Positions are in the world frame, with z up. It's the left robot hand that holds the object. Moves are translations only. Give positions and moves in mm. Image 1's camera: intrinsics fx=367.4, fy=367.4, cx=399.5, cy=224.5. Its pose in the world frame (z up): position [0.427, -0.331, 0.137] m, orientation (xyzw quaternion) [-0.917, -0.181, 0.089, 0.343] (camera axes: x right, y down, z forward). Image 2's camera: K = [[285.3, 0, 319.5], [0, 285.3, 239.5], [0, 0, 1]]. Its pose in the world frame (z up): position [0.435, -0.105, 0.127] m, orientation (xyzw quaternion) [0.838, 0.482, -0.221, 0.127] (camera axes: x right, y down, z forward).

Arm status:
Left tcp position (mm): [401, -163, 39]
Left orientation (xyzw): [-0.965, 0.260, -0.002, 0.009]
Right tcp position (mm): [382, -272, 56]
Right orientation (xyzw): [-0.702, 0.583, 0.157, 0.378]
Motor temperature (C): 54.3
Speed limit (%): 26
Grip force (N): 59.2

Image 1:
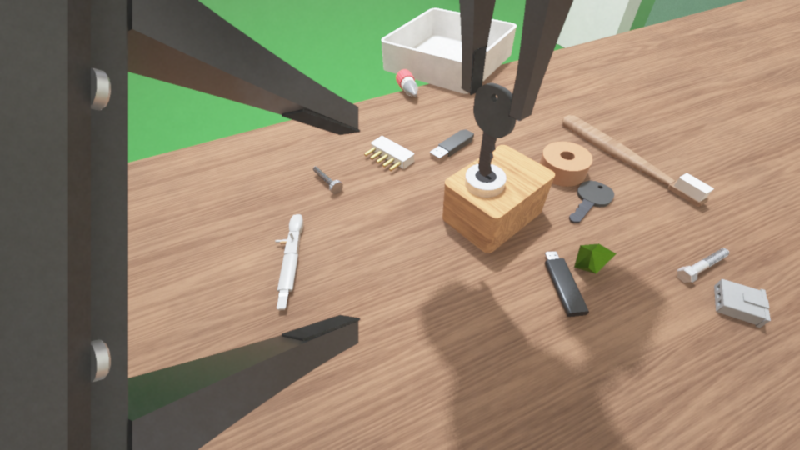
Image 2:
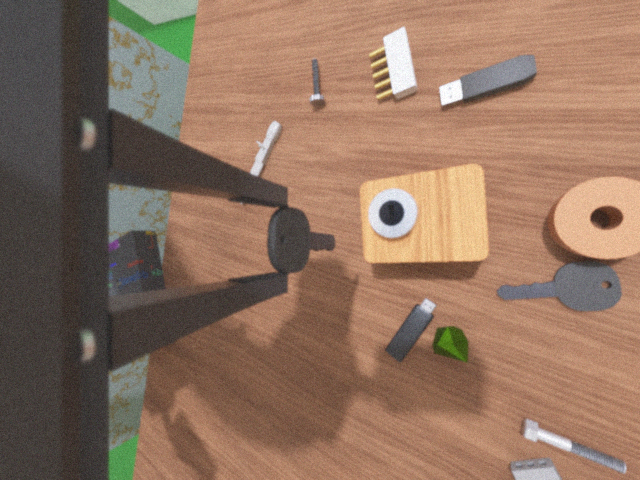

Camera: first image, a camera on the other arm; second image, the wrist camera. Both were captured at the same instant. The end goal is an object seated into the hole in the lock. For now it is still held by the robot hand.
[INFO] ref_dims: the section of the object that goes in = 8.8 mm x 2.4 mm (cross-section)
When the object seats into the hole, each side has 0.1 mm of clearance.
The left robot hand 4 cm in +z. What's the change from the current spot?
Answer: [0, 0, 40]
